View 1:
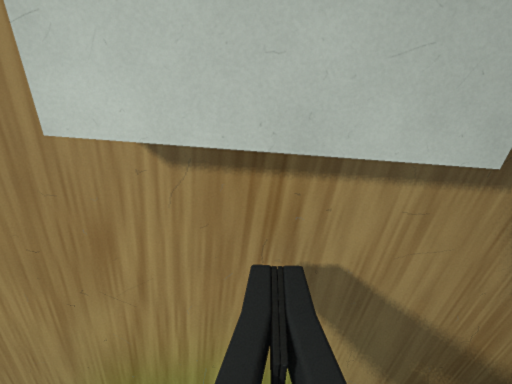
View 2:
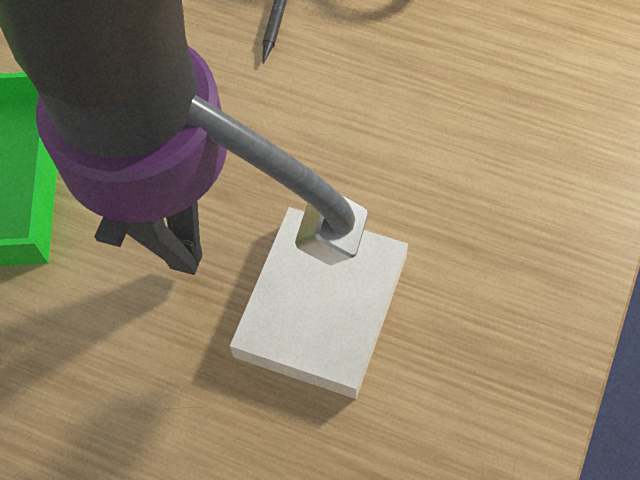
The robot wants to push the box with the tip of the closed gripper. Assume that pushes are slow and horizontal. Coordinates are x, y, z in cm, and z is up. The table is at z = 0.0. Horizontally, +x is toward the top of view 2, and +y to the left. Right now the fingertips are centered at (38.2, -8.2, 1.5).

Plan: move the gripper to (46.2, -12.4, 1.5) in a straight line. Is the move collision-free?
Yes.
